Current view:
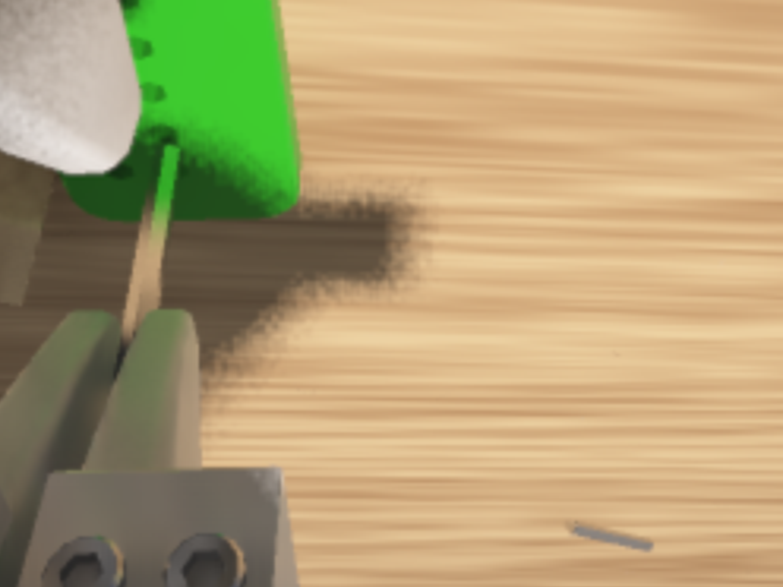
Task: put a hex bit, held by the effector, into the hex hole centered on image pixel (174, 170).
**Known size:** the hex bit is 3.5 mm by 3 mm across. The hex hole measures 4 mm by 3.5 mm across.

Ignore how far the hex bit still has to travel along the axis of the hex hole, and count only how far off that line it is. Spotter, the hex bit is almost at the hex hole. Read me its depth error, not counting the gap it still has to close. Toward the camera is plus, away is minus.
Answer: +6 mm
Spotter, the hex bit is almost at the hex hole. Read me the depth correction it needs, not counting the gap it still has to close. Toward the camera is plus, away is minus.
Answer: -6 mm
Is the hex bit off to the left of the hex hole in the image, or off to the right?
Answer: It's off to the left.
